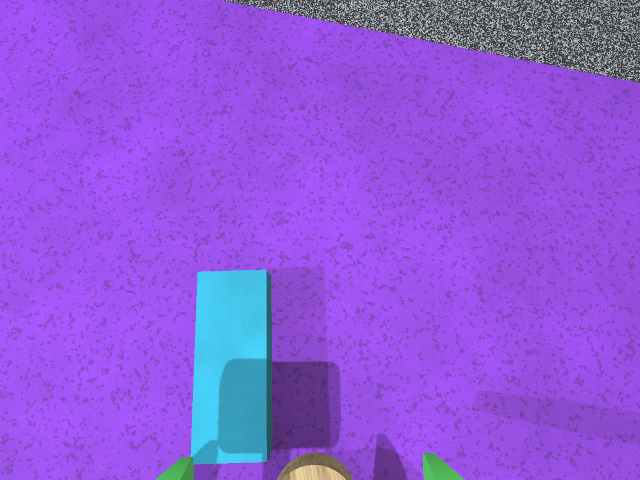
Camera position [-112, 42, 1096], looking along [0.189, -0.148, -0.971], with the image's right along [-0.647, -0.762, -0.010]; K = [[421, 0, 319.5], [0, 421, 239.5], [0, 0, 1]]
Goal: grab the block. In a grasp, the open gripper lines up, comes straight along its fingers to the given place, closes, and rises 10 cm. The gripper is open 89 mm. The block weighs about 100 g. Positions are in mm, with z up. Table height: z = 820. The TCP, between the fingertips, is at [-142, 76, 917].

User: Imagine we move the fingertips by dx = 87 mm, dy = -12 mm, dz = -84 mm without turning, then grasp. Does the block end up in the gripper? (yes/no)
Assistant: yes

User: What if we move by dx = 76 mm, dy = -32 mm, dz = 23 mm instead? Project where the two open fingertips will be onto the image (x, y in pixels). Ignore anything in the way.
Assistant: [124, 255] and [358, 251]

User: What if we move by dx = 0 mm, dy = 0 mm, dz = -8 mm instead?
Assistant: [199, 460] and [418, 456]

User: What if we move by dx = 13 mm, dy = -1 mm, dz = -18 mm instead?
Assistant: [190, 427] and [394, 423]

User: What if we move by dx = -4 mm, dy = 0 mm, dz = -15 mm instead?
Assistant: [210, 464] and [421, 460]
